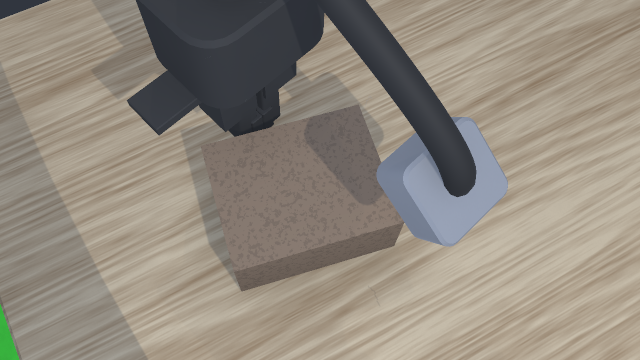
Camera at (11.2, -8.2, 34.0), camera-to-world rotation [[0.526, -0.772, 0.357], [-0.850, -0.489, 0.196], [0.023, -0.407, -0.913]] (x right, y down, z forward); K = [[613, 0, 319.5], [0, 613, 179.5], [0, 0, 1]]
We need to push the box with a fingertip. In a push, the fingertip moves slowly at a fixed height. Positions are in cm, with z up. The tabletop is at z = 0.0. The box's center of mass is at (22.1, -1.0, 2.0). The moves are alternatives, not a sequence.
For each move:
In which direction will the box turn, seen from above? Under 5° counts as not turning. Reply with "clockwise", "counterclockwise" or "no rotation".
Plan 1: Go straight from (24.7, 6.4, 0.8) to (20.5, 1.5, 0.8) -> counterclockwise
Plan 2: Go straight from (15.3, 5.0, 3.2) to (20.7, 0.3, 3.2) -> no rotation
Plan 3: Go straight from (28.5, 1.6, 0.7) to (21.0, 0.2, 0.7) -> counterclockwise
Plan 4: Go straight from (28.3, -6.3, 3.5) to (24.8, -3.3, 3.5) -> no rotation
